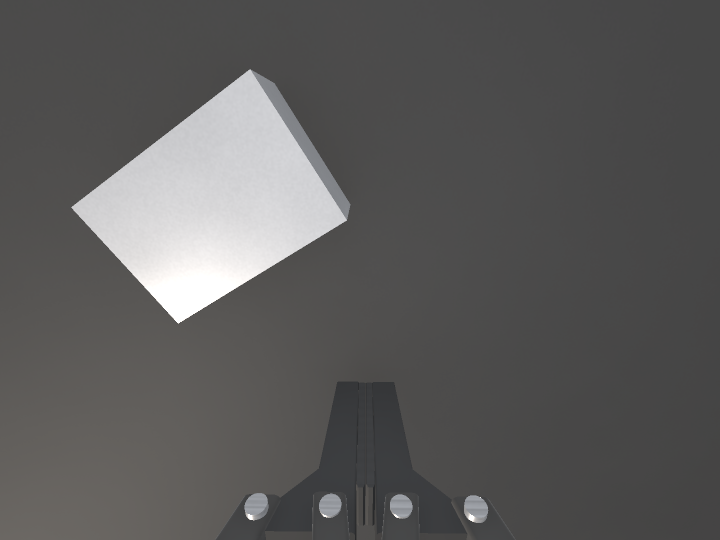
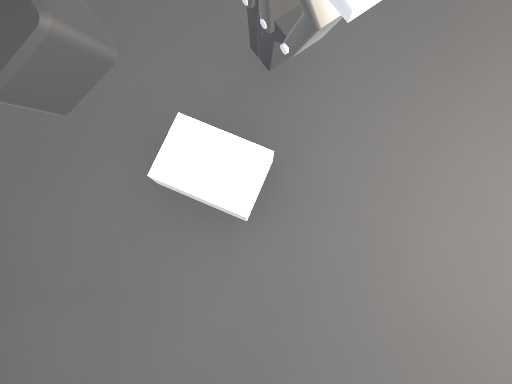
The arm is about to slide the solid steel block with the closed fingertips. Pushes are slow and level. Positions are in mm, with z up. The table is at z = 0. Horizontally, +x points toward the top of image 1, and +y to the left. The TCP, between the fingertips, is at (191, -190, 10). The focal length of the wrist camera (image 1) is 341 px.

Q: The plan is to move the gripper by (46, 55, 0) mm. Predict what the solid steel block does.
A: It slides, and turns clockwise by about 35° (seen from above).

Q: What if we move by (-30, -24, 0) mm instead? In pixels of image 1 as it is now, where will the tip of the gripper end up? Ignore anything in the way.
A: (433, 467)

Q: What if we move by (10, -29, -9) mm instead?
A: (452, 358)
